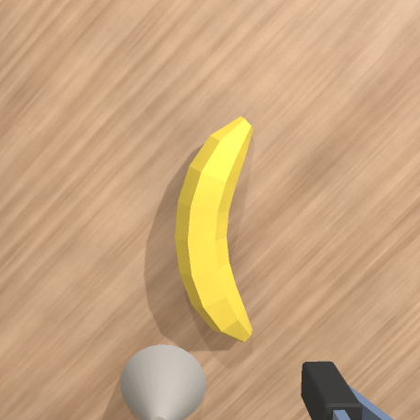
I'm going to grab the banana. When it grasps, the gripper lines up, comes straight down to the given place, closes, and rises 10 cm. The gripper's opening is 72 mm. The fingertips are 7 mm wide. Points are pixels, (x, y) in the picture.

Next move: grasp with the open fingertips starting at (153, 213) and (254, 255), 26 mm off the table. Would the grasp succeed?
No
